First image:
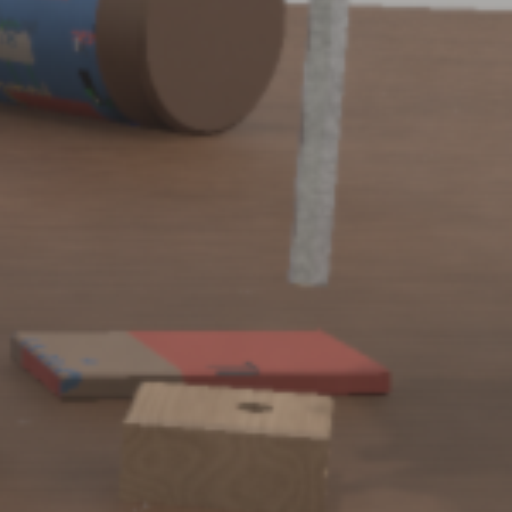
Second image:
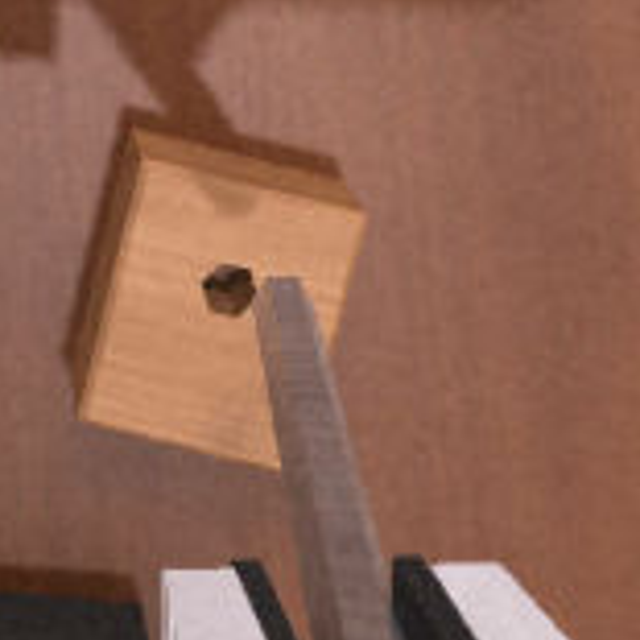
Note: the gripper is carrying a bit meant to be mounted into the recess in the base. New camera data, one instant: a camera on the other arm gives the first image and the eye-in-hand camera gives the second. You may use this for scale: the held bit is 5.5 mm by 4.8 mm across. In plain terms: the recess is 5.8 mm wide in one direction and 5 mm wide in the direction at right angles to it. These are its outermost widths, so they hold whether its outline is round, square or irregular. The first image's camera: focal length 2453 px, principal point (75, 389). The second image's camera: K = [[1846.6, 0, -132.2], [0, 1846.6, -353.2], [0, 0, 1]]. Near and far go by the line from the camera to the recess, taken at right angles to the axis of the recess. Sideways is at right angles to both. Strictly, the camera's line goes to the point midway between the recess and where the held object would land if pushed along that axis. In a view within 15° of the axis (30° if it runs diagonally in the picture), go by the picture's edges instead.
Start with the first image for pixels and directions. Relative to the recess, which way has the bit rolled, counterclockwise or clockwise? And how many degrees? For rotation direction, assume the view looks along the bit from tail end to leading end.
Counterclockwise, 13°
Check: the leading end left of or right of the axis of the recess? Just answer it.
Right
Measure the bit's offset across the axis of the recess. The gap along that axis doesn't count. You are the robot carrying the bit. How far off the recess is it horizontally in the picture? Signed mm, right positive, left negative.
+5.9 mm
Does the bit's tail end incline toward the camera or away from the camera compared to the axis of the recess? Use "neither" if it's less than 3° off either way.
Away
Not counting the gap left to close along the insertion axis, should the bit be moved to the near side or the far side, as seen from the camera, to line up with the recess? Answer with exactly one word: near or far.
far
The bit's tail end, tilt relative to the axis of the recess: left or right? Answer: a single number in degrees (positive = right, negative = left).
0
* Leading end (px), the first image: (307, 285)
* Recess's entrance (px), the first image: (254, 407)
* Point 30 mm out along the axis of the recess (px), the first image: (270, 187)
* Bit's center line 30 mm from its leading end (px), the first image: (324, 58)
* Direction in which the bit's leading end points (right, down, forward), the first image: [-0.06, 0.99, 0.13]
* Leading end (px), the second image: (282, 302)
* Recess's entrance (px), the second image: (229, 290)
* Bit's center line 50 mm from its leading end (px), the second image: (348, 591)
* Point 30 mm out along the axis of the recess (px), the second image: (284, 428)
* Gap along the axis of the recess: 17.4 mm
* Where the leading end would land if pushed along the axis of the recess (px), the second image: (250, 234)
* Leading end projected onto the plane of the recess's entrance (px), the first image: (298, 412)
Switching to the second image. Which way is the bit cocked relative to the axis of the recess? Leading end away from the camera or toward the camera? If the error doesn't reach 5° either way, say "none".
none
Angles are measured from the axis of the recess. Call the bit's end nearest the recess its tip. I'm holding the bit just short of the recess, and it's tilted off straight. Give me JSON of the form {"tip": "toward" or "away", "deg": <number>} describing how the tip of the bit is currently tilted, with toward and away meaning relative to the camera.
{"tip": "away", "deg": 3}
